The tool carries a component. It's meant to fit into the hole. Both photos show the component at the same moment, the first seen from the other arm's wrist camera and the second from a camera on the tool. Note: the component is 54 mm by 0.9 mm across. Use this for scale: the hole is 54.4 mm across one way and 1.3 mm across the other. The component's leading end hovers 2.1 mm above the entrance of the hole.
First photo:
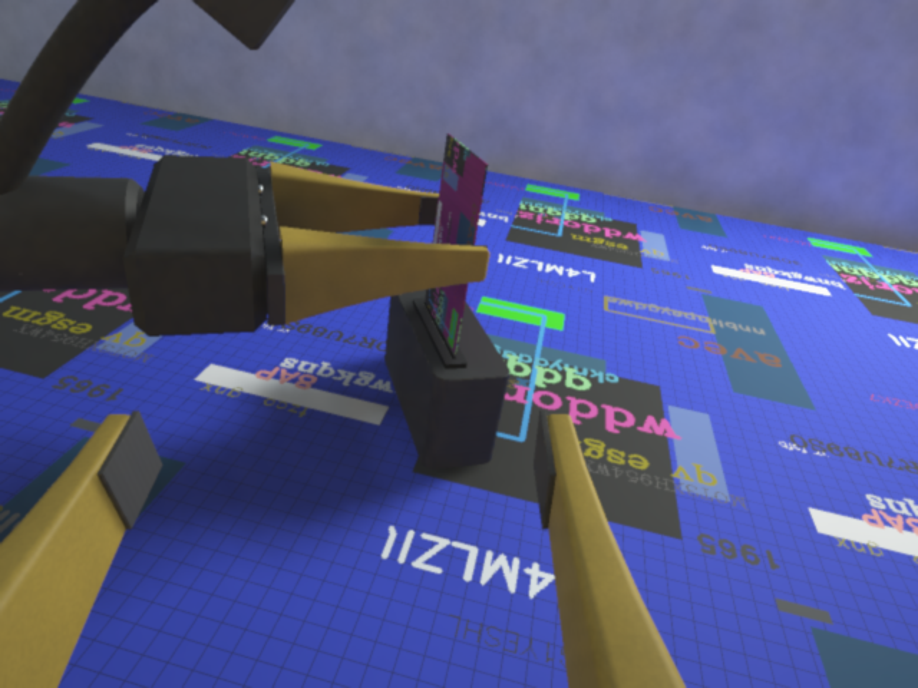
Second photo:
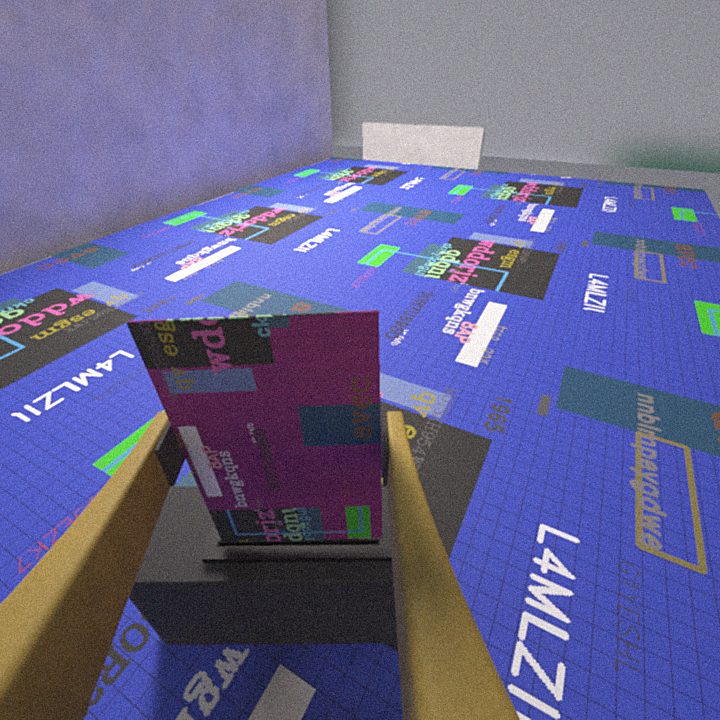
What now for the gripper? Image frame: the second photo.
Shift the component 0.001 m left. Then guide it straight in.
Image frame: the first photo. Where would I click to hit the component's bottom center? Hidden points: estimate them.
(439, 325)
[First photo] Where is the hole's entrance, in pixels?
(438, 328)
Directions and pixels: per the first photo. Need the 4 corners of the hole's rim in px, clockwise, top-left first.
(423, 302), (426, 302), (454, 357), (452, 357)
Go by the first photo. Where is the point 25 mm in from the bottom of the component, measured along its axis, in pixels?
(446, 279)
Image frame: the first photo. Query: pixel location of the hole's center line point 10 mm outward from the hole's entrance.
(440, 310)
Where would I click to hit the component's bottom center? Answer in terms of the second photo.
(302, 539)
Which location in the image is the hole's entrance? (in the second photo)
(298, 542)
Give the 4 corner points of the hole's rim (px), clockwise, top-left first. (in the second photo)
(222, 541), (375, 540), (375, 543), (221, 545)
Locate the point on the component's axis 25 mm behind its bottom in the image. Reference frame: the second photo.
(291, 493)
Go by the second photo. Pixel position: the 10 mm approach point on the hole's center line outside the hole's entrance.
(295, 526)
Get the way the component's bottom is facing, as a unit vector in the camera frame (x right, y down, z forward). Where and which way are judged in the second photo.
[0.05, 0.81, 0.58]
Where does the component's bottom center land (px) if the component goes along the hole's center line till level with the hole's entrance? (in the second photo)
(302, 542)
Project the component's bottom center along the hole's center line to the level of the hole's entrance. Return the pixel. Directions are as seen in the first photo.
(439, 329)
